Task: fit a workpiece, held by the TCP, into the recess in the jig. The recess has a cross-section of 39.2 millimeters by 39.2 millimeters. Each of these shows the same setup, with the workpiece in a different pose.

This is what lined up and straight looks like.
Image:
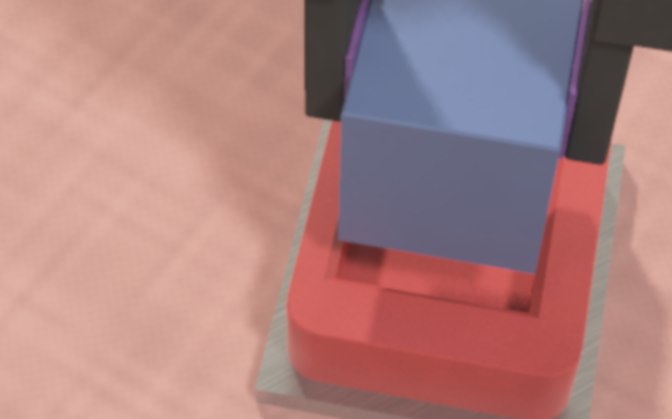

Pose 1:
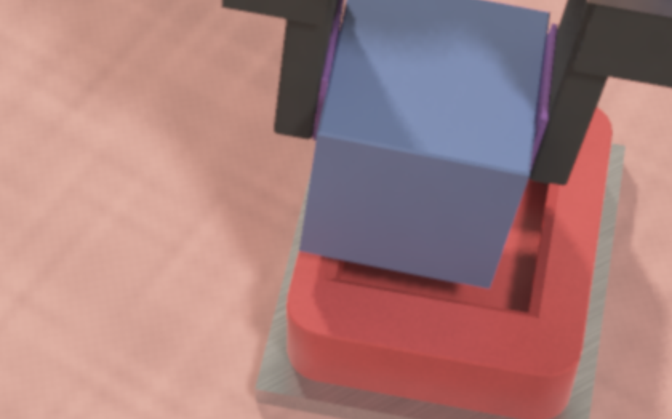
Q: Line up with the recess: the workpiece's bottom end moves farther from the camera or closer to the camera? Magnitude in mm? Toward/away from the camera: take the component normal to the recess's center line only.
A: closer, 1.1 mm
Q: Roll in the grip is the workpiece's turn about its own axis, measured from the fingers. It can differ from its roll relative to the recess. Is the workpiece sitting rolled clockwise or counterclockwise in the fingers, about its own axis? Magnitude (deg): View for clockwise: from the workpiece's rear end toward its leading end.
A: clockwise, 1°
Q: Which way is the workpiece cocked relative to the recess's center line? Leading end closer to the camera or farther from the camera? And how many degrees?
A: farther, 1°
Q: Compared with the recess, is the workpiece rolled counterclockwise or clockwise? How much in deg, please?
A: counterclockwise, 2°
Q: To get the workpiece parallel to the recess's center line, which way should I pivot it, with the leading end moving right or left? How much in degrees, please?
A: right, 5°

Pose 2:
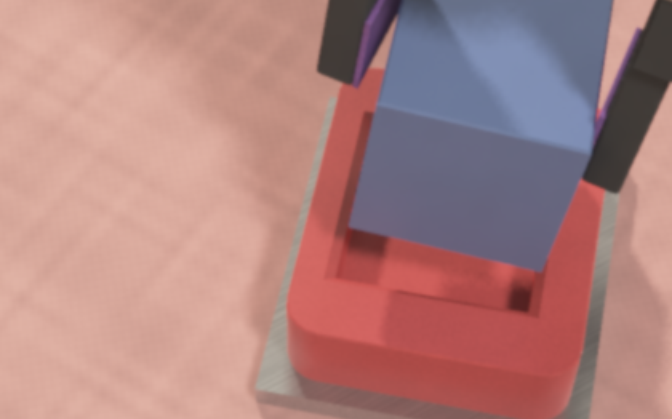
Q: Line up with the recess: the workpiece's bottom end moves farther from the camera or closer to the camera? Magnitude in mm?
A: closer, 2.5 mm
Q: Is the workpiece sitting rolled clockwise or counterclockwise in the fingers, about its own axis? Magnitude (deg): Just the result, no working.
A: counterclockwise, 11°
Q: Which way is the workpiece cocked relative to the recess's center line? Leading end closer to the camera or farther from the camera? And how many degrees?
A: 0°
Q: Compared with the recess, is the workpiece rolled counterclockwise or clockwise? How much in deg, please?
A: 0°
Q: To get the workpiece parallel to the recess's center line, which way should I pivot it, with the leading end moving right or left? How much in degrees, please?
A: right, 6°
